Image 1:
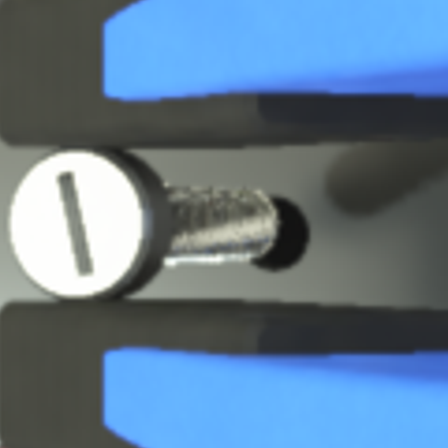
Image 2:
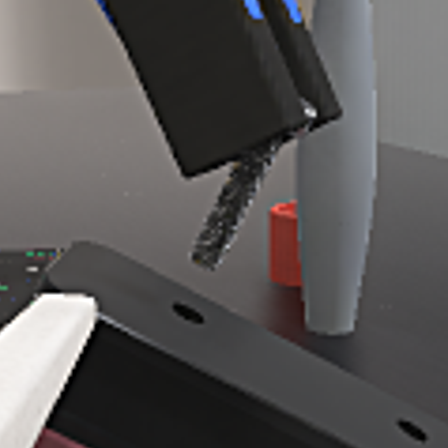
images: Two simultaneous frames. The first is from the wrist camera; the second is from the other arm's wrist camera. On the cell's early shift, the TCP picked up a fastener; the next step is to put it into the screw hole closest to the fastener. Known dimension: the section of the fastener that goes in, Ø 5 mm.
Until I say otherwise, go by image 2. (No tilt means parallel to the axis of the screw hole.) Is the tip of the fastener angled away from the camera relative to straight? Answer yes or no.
yes
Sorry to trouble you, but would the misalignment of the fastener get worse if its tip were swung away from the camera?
Yes
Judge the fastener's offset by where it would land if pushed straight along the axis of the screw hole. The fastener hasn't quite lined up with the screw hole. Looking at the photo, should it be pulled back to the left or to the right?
It should be pulled back to the right.
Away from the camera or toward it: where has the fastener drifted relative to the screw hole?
Toward it
